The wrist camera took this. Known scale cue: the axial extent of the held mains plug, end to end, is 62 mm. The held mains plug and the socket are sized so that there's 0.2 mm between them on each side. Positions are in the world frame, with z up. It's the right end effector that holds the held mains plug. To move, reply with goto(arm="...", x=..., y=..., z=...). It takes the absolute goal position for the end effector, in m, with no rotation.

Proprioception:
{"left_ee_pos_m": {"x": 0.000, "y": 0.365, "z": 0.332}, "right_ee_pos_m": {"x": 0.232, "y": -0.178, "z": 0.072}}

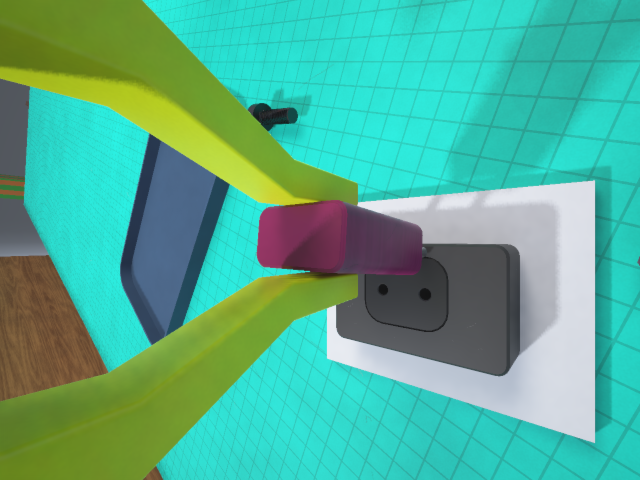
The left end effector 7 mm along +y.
goto(arm="left", x=0.000, y=0.372, z=0.332)
